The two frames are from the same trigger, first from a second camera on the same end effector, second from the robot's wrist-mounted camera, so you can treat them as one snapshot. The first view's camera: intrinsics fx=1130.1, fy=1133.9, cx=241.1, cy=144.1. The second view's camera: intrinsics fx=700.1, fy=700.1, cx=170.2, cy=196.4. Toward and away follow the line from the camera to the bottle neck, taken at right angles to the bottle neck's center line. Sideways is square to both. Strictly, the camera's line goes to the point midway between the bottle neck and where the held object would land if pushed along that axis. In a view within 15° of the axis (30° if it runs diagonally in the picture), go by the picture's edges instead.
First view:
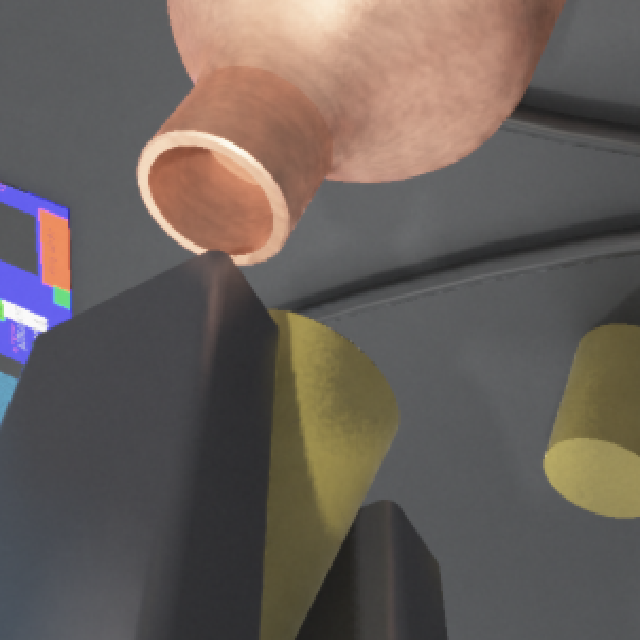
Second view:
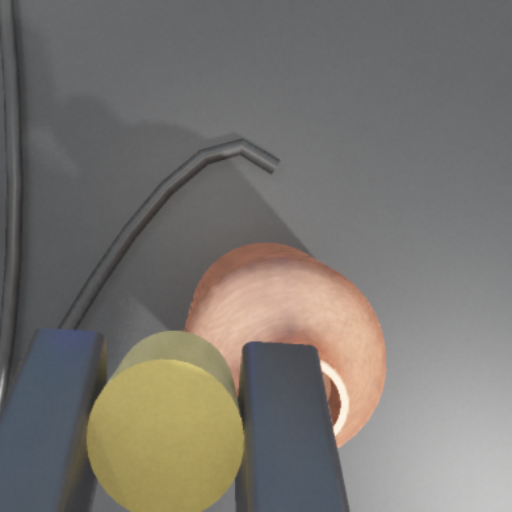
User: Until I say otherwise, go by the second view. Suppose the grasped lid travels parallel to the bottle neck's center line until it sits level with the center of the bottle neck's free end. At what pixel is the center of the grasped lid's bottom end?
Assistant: (175, 387)
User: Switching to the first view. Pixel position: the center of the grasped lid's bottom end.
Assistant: (305, 382)
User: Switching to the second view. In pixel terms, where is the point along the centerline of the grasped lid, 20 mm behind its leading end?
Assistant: (168, 418)
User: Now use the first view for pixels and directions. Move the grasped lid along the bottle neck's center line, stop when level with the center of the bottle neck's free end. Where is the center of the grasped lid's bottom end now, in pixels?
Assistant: (313, 367)
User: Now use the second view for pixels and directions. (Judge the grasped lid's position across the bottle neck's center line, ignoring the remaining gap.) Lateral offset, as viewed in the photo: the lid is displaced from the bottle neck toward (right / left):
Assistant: Left
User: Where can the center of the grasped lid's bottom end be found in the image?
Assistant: (174, 391)
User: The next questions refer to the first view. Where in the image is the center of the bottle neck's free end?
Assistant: (209, 202)
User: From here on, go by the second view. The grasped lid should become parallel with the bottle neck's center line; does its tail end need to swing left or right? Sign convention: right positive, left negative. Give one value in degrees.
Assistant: -1
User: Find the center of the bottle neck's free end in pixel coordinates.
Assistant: (301, 403)
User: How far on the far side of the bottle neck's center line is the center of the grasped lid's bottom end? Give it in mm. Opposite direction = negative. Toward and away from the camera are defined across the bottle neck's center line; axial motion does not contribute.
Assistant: -4.9
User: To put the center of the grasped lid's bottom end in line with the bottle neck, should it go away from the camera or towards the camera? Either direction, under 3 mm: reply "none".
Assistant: Away
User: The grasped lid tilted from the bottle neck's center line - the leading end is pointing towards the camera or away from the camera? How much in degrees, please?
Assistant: 3 degrees away
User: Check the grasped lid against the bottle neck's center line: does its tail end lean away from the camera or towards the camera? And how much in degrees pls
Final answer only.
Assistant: 3 degrees towards
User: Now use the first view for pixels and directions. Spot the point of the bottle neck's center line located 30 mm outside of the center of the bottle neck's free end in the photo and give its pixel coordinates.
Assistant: (57, 416)
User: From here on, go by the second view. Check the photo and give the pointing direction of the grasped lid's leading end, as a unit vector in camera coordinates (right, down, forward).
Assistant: [0.05, 0.06, 1.00]
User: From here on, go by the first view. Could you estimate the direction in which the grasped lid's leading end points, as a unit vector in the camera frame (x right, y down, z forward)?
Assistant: [0.47, -0.58, 0.67]
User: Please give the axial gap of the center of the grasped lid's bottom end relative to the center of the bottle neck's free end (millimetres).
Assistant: 2.4
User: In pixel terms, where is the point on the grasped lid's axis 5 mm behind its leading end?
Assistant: (286, 416)
